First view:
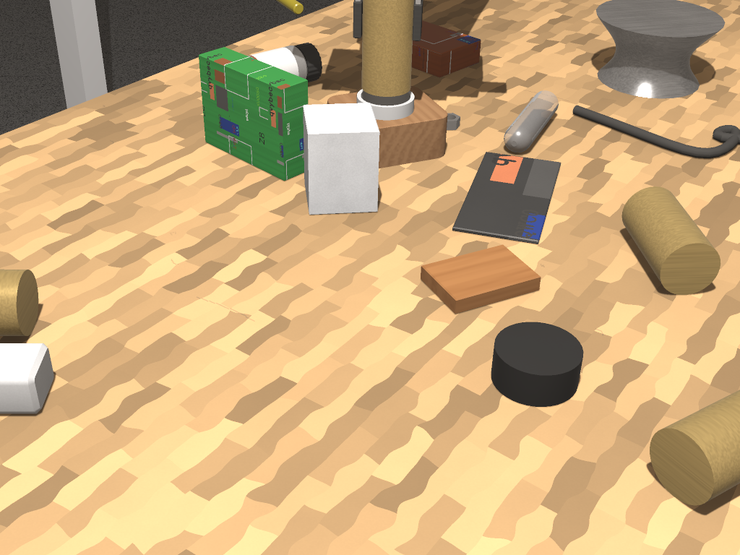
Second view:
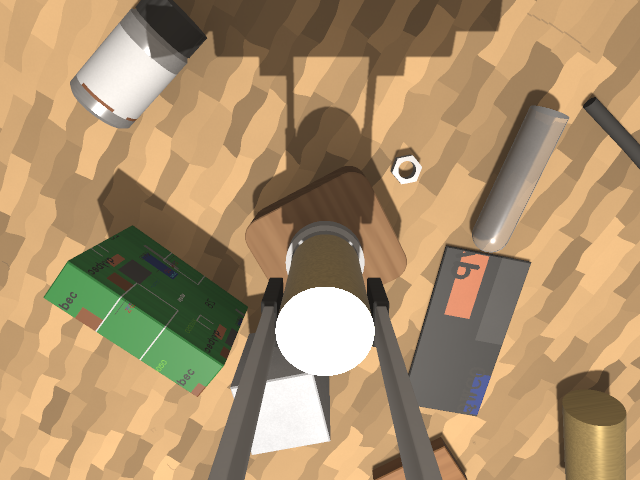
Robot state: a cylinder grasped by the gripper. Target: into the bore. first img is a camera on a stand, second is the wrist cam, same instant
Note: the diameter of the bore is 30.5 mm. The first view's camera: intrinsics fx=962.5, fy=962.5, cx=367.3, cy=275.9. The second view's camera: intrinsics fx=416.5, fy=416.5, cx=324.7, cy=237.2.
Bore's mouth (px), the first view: [385, 95]
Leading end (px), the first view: [386, 87]
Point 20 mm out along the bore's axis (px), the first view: [386, 64]
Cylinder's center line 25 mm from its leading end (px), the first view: [387, 47]
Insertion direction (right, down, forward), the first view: [-0.02, 0.84, 0.55]
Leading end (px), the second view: [325, 267]
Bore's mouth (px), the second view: [325, 263]
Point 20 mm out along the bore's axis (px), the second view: [325, 280]
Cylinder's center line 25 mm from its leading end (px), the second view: [325, 290]
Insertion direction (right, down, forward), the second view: [0.00, -0.27, 0.96]
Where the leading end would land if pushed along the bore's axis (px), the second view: [325, 263]
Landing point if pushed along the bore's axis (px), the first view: [385, 95]
